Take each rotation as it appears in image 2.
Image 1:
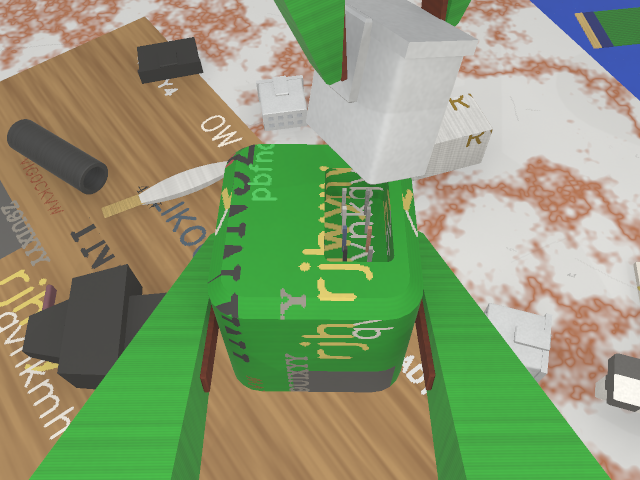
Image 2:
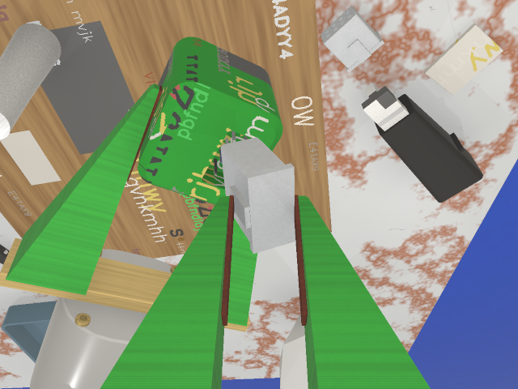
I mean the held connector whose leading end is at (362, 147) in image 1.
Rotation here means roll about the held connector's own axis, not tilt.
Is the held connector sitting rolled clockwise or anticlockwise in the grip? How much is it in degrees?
Anticlockwise, 2.8°

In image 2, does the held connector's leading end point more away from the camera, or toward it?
Away
